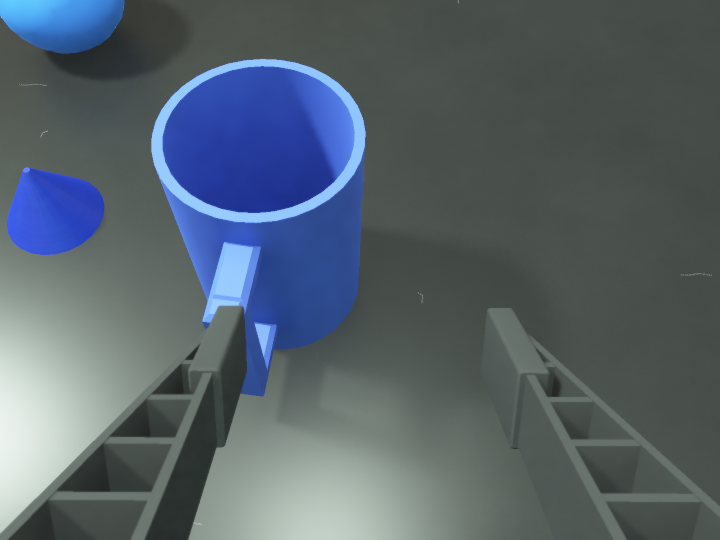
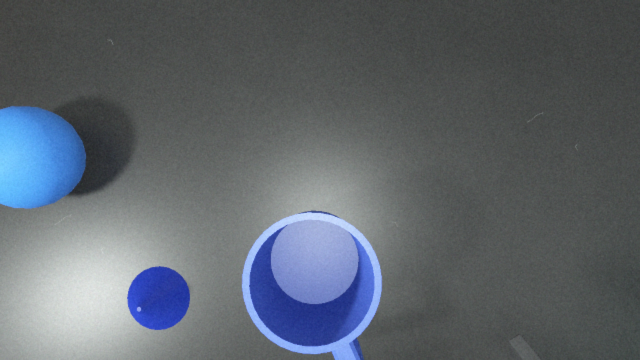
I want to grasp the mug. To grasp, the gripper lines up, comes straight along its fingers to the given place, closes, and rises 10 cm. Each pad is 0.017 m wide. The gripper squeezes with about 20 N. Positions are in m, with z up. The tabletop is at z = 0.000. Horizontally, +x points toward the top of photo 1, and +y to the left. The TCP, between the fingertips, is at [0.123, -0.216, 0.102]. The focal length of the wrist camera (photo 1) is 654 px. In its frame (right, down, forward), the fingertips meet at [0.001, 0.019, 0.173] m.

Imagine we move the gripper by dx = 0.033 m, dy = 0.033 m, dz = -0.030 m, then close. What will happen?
It's held firmly, and lifts cleanly.
